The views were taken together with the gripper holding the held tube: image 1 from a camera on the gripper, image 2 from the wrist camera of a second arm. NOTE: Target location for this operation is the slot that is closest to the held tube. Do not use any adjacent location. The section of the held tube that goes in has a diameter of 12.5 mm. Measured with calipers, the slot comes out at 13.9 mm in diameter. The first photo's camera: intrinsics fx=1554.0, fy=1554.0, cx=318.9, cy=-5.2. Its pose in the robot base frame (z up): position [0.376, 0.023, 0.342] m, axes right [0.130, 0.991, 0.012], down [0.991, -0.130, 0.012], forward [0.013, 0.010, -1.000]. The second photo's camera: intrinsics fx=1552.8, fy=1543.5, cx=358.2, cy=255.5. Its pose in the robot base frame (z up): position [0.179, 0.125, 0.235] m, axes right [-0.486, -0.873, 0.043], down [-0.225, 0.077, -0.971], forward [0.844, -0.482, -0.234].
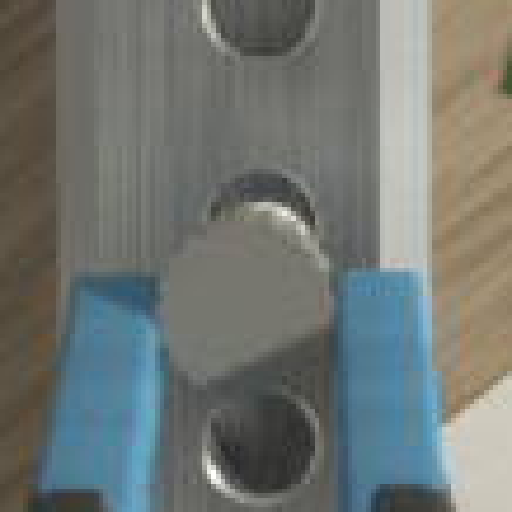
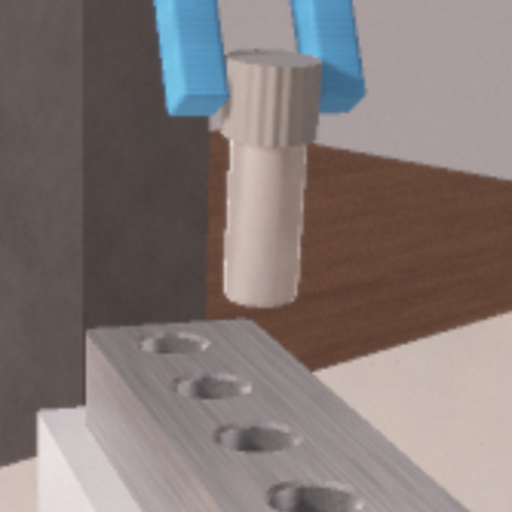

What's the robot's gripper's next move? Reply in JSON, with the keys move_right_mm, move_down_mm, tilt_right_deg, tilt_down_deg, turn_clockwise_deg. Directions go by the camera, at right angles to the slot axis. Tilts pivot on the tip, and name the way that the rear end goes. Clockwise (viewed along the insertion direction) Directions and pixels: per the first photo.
{"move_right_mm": -0.5, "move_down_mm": 0.5, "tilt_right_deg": 0, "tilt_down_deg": 4, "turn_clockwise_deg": 0}
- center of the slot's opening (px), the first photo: [261, 225]
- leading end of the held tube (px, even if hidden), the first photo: [260, 256]
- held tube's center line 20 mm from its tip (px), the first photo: [253, 279]
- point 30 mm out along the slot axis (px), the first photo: [254, 268]
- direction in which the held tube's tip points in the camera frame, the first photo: [-0.01, 0.06, 1.00]
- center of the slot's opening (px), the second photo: [257, 436]
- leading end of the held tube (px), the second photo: [259, 296]
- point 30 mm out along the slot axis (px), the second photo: [262, 269]
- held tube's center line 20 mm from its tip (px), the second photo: [266, 182]
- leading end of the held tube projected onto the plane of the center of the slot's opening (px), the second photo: [255, 437]
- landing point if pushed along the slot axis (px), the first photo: [265, 221]

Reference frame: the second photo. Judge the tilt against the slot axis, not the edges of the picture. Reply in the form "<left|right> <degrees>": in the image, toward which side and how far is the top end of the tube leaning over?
right 1.5

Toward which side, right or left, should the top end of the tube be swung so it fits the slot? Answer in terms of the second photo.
left
